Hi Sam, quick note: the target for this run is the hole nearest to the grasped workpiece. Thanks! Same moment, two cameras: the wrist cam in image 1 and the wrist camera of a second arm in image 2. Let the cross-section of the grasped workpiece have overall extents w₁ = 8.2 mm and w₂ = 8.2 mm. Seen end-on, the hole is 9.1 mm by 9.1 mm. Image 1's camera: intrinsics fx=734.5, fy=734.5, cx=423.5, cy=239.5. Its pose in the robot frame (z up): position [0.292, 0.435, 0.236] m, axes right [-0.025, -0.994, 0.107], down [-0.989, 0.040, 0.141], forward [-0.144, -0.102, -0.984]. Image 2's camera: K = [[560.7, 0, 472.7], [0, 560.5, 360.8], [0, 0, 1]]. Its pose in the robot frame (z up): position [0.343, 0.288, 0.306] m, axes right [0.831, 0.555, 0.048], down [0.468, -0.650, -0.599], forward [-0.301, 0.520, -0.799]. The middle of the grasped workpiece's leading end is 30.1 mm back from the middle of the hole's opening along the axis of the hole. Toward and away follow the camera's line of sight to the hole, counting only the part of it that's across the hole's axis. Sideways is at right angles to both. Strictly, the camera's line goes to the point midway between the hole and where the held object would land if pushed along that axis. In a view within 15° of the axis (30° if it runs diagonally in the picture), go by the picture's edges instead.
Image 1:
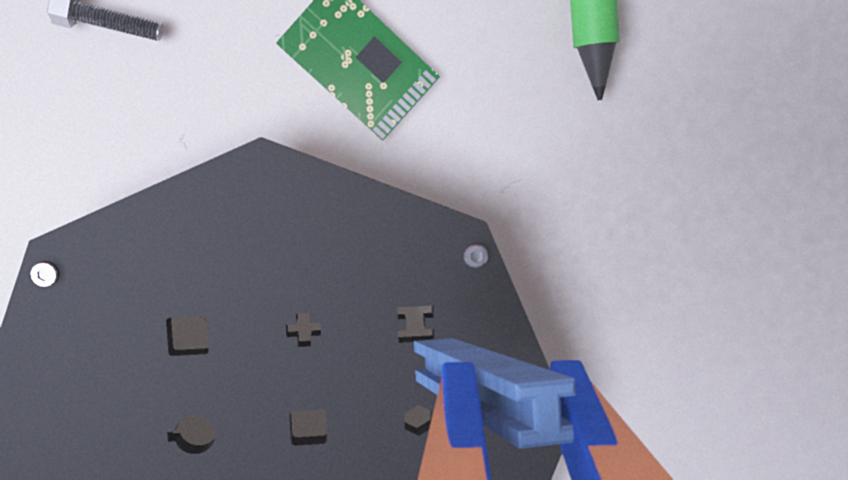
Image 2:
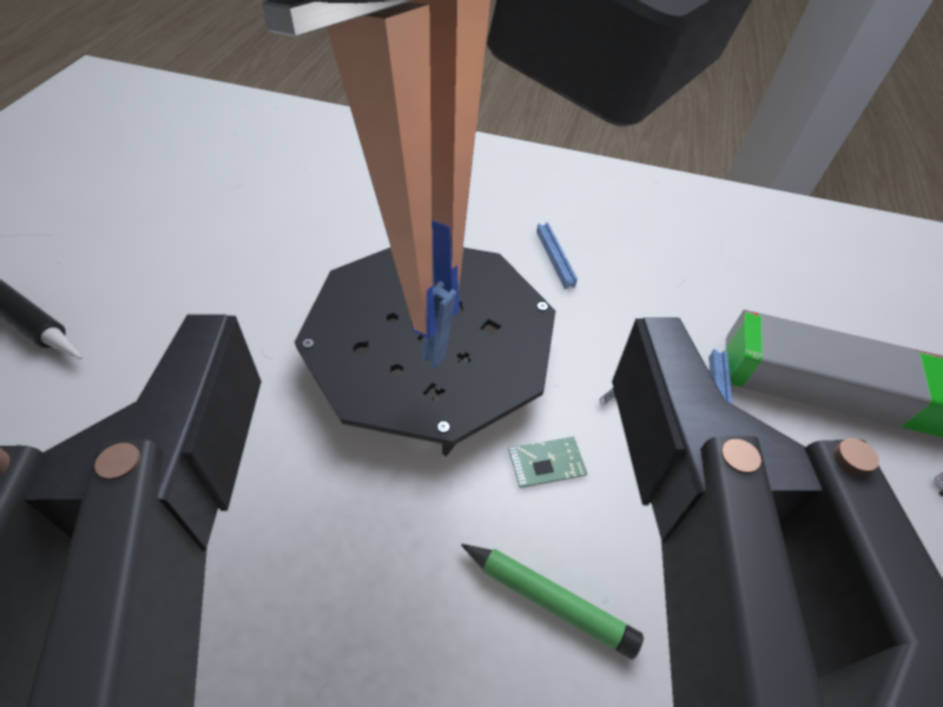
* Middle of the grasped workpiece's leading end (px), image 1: [433, 359]
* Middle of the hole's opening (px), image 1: [416, 324]
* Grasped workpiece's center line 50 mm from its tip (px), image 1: [518, 399]
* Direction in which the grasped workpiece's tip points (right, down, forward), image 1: [-0.23, 0.04, 0.97]
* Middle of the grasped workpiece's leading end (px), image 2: [433, 358]
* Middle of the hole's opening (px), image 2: [434, 392]
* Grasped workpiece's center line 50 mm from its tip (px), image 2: [440, 306]
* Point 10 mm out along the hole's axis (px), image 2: [434, 381]
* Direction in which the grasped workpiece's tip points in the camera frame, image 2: [-0.12, 0.42, 0.90]
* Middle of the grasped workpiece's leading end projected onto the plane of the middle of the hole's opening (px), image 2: [433, 393]
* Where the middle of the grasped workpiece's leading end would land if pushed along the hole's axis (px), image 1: [419, 322]
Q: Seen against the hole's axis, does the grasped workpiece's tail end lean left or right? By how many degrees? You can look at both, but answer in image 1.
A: Right, 10 deg
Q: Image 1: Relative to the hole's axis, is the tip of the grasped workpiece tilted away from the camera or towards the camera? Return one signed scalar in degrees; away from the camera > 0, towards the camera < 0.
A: 7
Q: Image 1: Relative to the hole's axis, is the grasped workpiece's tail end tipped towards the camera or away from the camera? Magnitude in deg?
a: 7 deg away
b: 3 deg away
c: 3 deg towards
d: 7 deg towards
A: d
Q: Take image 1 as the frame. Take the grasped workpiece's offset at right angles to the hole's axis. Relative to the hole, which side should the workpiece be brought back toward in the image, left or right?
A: Left
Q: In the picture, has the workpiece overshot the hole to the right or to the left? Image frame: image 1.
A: It has overshot to the right.
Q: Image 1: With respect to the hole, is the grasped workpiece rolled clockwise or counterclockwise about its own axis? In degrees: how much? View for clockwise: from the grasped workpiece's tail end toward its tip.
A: 0 deg
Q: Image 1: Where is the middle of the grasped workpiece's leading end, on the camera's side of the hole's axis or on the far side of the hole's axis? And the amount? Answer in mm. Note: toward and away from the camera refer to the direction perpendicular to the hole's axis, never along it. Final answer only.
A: Camera's side, 0.1 mm
